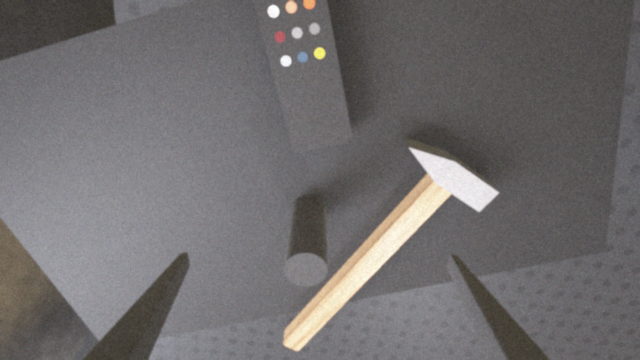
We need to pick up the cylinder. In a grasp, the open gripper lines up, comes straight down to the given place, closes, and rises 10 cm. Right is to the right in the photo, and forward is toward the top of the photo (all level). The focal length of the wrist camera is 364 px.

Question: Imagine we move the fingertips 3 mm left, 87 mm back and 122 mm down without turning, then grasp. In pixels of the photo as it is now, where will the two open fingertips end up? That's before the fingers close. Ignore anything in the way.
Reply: (256, 244) and (376, 245)

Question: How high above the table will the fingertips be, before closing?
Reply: 59 mm

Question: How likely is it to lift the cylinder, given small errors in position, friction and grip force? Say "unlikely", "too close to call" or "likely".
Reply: likely
